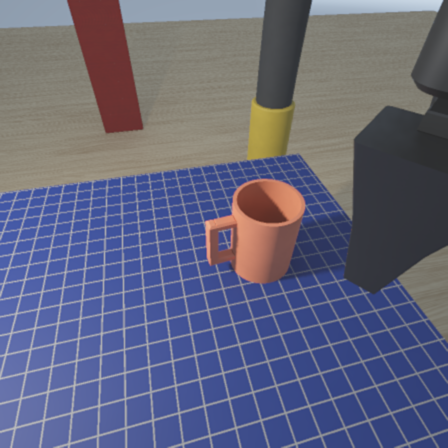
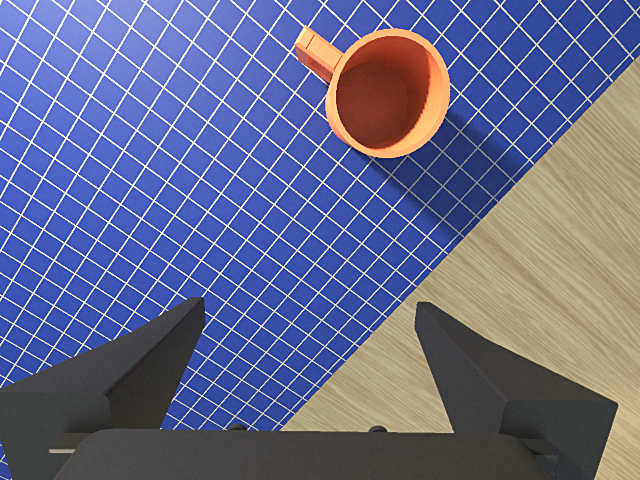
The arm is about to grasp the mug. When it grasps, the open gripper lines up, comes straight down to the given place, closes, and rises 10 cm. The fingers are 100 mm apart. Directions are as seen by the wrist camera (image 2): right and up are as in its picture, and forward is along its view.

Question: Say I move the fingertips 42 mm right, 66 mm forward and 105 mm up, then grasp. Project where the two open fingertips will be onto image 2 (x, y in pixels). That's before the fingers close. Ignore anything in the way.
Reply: [300, 130] and [452, 134]

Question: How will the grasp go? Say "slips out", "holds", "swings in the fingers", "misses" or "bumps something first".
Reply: holds

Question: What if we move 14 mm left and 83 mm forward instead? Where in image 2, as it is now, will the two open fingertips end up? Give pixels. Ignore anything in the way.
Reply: [222, 287] and [365, 290]

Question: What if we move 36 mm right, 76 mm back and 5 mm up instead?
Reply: [249, 348] and [622, 355]
